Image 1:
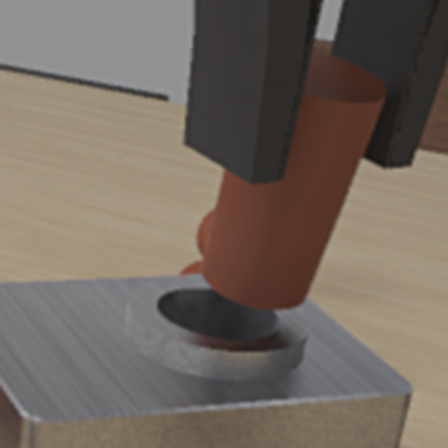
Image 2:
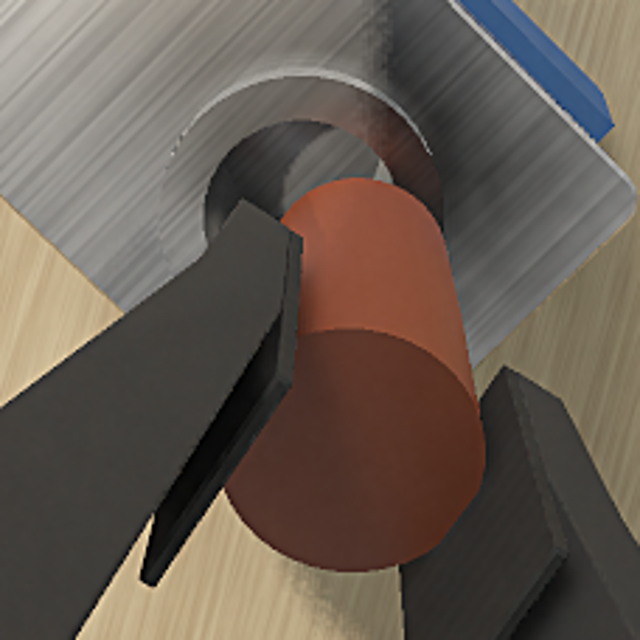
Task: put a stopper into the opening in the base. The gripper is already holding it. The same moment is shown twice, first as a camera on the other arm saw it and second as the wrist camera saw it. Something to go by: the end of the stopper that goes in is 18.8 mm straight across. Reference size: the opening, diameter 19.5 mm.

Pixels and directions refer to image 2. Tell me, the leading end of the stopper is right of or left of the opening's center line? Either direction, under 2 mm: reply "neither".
Right

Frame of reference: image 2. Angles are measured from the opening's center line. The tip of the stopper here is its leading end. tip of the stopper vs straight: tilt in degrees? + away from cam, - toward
-7°

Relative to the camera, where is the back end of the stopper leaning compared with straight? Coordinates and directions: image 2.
Away from the camera

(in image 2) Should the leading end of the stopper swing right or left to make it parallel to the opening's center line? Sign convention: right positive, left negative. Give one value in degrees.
-3

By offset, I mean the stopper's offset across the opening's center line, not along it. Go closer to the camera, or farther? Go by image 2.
Closer.

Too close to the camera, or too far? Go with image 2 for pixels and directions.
Too far.

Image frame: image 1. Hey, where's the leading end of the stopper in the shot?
(253, 281)

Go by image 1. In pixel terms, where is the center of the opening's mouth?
(218, 312)

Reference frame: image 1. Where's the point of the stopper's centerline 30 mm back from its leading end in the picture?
(309, 104)

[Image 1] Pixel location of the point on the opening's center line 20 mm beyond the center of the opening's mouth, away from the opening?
(240, 191)

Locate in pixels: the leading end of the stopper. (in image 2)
(358, 262)

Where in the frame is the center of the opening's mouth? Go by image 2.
(301, 217)

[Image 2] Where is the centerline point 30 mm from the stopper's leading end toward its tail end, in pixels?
(351, 420)

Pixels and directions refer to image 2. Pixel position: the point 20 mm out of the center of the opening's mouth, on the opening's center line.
(301, 278)

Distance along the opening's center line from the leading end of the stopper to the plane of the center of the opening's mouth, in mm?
4 mm

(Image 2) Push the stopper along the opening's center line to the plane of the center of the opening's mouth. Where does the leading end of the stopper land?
(356, 249)

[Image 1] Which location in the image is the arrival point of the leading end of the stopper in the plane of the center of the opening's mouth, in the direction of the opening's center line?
(249, 306)

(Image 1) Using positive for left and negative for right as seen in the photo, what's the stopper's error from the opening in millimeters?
-5 mm

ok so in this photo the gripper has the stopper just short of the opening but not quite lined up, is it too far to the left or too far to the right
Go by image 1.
too far to the right

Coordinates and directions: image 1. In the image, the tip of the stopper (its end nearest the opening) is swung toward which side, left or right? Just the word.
left

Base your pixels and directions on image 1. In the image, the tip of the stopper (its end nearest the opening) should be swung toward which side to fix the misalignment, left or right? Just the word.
right
